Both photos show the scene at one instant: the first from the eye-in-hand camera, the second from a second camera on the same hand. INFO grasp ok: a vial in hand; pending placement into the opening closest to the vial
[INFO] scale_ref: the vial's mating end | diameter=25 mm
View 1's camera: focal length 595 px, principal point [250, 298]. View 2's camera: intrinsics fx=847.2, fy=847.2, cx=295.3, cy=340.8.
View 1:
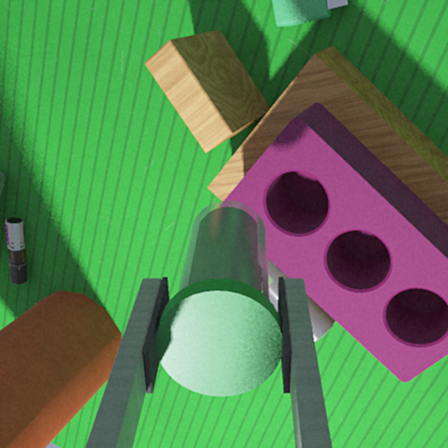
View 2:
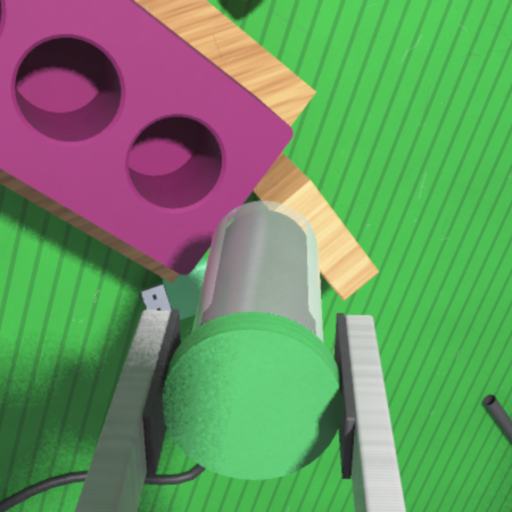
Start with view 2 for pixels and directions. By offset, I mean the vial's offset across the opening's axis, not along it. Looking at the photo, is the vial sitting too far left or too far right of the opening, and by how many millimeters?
Too far right, 9.5 mm
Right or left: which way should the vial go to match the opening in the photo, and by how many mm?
Left, 9.5 mm
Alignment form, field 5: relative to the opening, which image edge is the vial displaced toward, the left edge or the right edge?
Right edge
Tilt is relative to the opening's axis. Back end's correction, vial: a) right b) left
a
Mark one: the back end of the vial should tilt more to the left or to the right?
right
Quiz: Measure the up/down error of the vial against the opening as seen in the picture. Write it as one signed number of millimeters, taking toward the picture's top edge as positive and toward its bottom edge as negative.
-4.9 mm
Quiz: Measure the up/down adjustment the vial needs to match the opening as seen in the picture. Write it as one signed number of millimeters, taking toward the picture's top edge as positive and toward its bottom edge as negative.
+4.9 mm
